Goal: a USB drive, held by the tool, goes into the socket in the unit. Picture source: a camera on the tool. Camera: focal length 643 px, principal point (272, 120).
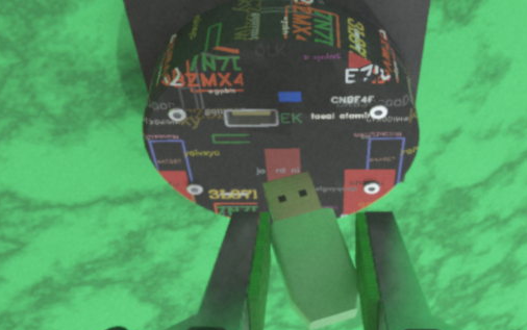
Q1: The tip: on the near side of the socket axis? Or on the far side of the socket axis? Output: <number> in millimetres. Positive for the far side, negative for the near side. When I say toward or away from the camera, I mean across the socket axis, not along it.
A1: 10.5
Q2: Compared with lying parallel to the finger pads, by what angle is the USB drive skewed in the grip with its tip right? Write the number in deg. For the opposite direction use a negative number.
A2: -18
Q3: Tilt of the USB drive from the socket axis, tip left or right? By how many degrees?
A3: left, 19°
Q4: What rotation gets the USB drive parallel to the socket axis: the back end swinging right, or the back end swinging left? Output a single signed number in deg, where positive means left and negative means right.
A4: 19
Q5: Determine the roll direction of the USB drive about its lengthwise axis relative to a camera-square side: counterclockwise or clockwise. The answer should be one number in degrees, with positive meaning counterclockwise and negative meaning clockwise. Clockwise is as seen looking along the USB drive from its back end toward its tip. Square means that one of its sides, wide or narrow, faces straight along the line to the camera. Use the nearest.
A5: -8
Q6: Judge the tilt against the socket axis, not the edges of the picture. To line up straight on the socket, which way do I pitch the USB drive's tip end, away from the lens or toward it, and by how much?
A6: Away from the lens, 9°
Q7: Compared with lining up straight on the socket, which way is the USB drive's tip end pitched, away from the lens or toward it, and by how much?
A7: Toward the lens, 9°
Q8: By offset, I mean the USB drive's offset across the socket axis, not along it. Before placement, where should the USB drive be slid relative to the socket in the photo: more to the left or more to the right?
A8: It should be slid more to the left.
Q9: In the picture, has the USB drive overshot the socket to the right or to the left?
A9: It has overshot to the right.
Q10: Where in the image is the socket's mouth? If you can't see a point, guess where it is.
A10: (251, 117)
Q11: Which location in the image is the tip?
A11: (285, 180)
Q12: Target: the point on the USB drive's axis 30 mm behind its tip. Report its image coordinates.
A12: (324, 292)
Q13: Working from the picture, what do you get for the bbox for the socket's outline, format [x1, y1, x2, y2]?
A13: [225, 110, 276, 124]
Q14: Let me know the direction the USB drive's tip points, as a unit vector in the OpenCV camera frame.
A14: [-0.28, -0.80, 0.54]
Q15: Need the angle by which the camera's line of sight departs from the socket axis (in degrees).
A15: 46°
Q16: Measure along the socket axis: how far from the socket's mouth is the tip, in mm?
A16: 11.2 mm
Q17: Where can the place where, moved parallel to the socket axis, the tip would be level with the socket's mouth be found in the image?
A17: (286, 147)
